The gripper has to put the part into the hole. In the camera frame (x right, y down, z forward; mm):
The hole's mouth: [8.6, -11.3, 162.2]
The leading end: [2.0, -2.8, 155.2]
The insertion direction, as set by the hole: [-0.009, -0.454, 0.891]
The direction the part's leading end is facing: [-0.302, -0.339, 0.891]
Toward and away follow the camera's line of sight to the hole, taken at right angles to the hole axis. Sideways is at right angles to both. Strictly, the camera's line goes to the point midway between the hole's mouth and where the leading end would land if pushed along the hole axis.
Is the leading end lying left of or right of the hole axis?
left
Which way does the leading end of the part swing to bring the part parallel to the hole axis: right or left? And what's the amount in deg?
17.6° right
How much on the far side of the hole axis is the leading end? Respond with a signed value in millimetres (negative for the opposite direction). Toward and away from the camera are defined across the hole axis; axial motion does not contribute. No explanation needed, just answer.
+3.7
